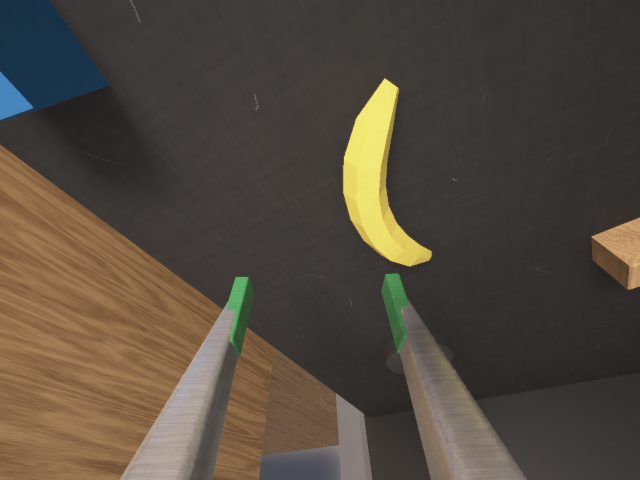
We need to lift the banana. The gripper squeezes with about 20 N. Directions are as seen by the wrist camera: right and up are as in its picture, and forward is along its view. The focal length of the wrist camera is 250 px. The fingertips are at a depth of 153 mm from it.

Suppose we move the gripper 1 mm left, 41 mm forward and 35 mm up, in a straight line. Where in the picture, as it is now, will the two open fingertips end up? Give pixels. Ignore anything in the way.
(264, 230) and (368, 228)

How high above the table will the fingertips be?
14 mm

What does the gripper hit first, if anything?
The banana

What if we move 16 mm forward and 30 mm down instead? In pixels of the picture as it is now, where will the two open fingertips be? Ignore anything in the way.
(258, 326) and (377, 323)

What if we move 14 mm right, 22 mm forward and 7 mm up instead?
(280, 270) and (395, 267)

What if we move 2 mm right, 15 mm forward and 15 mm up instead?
(261, 258) and (380, 256)

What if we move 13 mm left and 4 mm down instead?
(231, 292) and (362, 289)

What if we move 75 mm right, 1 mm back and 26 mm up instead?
(375, 243) and (507, 240)

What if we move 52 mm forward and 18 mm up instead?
(269, 251) and (367, 250)

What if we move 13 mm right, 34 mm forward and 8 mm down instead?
(281, 288) and (388, 286)
